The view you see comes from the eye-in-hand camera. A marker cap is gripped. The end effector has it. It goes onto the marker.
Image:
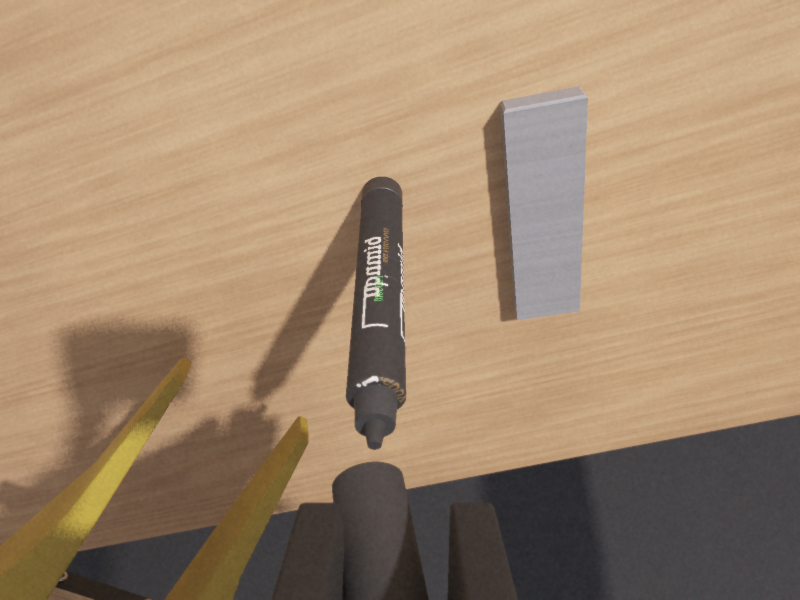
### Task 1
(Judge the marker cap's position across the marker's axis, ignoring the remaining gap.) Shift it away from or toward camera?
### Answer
Toward
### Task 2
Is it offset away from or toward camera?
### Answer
Away
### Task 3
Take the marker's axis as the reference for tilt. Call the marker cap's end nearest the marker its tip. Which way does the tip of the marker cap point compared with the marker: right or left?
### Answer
Left
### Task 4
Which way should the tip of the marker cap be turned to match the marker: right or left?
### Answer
Right
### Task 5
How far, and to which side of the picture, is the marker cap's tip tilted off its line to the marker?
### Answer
10° to the left
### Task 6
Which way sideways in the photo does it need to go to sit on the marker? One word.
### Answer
right
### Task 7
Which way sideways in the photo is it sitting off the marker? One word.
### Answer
left
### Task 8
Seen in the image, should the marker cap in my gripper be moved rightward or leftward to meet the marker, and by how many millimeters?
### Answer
Rightward, 1 mm
